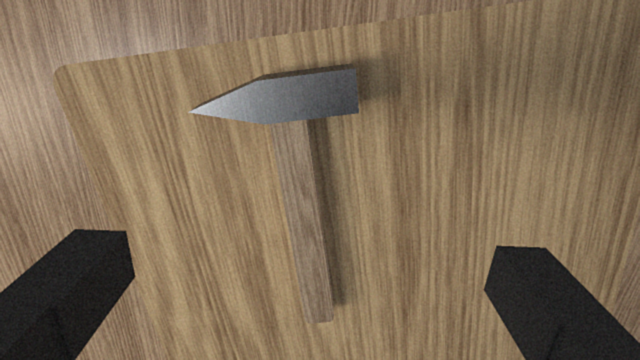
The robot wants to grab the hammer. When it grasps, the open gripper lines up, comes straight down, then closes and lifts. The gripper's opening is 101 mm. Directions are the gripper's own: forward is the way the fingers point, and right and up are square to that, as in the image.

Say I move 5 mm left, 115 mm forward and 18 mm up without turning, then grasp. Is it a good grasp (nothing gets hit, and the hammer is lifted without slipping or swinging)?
No
